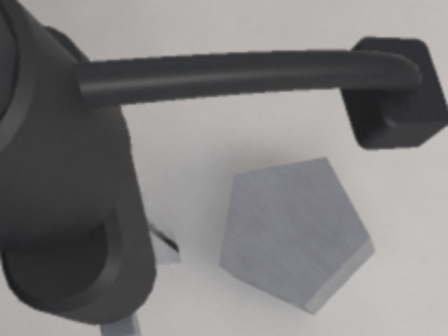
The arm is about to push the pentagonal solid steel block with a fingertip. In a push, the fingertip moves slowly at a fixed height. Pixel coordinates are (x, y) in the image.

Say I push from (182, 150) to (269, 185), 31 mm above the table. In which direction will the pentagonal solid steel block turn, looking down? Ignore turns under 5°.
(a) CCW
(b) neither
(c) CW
c
